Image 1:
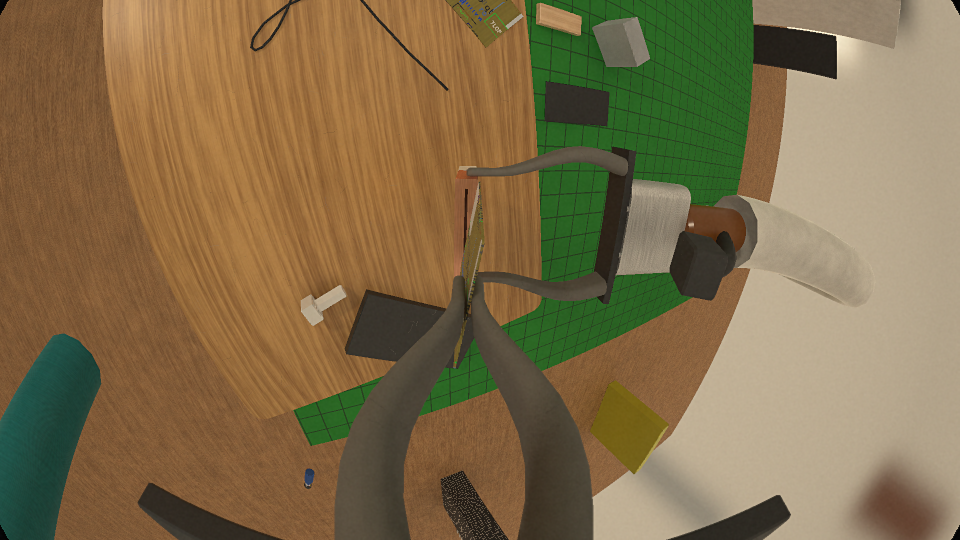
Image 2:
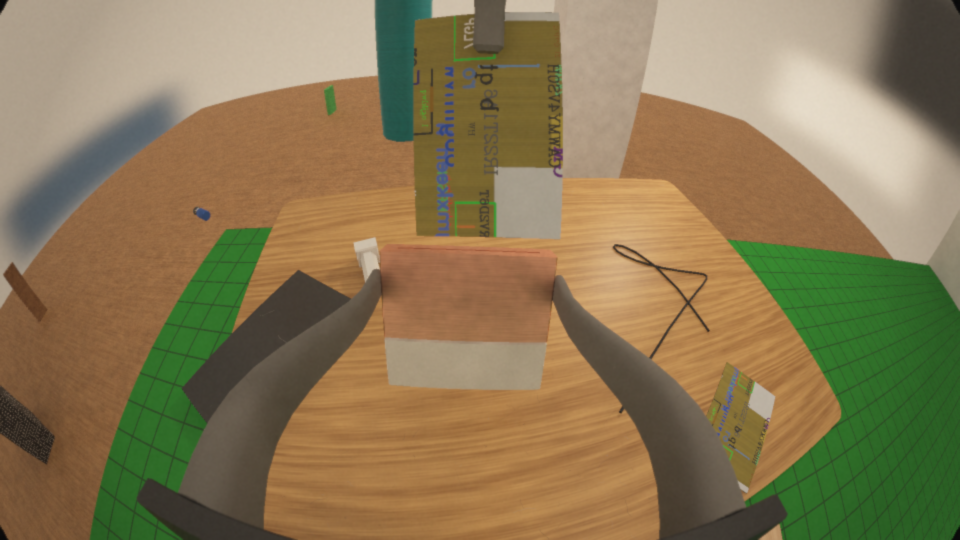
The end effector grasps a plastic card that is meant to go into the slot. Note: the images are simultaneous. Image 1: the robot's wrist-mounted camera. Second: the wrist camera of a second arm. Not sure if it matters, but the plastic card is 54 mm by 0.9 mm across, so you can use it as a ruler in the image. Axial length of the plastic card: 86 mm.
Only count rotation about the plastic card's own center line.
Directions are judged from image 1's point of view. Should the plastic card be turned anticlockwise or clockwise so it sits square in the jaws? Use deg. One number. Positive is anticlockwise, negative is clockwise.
9
